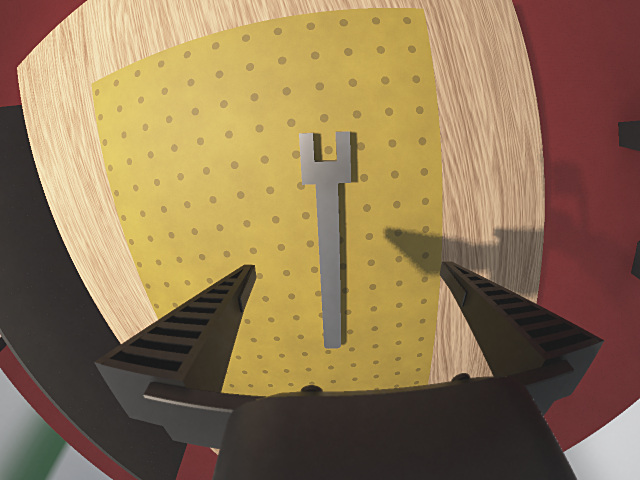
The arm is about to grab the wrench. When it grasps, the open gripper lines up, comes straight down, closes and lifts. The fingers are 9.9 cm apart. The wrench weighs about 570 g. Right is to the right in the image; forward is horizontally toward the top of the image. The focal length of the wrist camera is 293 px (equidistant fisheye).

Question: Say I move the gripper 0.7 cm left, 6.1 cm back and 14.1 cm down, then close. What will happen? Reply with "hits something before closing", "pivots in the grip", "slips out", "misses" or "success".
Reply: success
